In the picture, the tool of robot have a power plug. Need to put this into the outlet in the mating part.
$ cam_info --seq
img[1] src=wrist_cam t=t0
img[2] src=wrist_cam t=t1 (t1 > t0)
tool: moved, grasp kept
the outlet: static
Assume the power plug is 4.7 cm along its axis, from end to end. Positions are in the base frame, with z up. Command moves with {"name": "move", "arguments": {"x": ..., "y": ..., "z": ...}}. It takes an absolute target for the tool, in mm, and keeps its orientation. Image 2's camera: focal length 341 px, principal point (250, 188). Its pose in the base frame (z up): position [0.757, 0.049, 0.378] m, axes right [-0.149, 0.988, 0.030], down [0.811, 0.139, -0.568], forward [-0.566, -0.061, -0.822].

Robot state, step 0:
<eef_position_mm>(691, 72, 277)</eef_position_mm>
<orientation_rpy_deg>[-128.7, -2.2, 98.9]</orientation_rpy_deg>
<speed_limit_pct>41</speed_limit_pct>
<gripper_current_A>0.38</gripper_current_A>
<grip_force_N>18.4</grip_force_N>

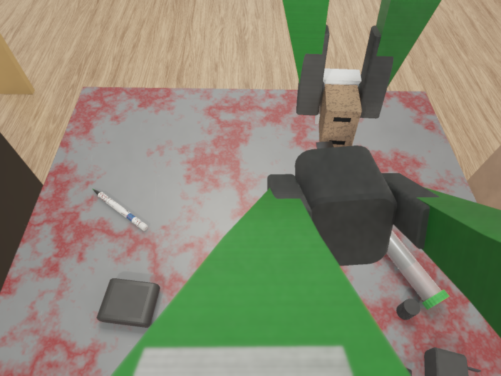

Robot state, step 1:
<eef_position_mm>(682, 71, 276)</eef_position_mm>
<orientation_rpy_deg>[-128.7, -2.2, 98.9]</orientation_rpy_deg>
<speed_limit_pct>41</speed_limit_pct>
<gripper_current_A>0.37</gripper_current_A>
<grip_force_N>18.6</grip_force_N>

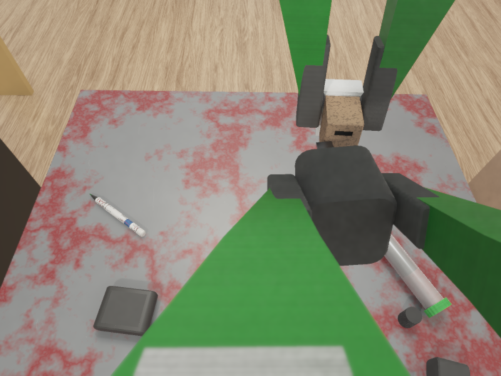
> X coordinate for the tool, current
682

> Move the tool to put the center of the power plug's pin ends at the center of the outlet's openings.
{"name": "move", "arguments": {"x": 679, "y": 77, "z": 280}}

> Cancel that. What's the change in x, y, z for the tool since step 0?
(-9, -1, -1)

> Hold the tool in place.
{"name": "move", "arguments": {"x": 682, "y": 71, "z": 276}}
